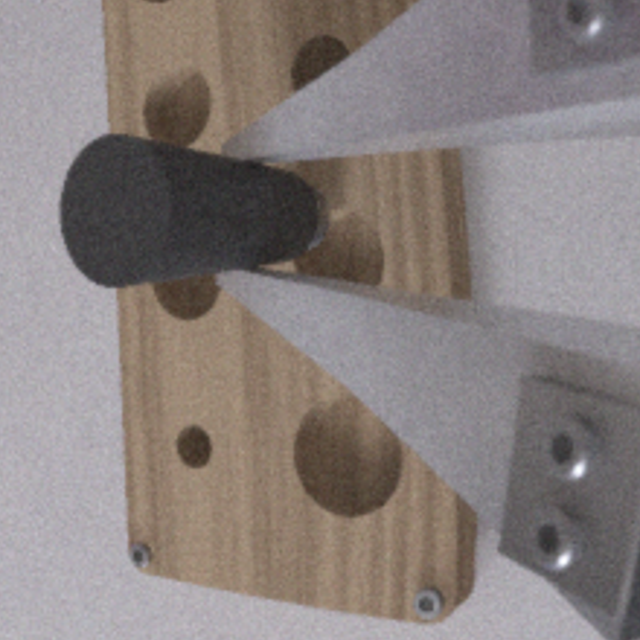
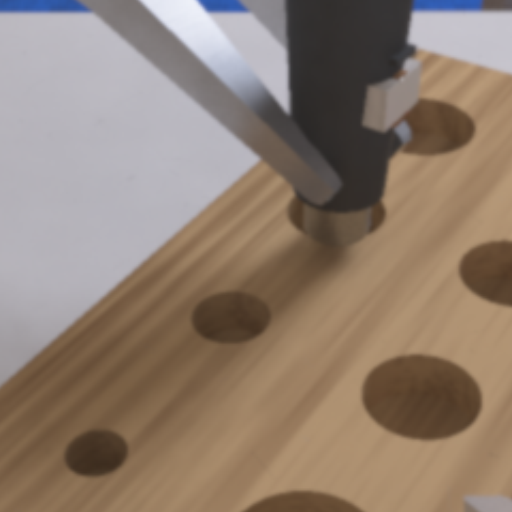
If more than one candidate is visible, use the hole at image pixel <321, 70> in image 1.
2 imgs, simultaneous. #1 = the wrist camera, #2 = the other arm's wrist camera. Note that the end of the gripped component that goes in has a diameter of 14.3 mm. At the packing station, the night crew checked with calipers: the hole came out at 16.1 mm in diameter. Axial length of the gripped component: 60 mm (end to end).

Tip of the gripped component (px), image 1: (304, 217)
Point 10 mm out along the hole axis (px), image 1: (298, 61)
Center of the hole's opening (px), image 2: (231, 316)
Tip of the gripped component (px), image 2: (336, 227)
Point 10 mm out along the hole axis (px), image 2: (229, 278)
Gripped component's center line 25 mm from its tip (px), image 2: (342, 128)
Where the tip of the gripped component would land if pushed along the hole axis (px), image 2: (336, 241)
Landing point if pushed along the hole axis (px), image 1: (312, 218)

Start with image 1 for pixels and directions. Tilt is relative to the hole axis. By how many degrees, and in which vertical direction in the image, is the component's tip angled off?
2° up

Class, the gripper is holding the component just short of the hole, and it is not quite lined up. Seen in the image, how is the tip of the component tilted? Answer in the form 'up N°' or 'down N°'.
up 2°

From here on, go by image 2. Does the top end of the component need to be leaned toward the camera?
Yes

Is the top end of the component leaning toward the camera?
No

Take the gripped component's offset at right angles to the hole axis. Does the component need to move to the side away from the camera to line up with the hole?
No

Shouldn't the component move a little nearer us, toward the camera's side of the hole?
Yes
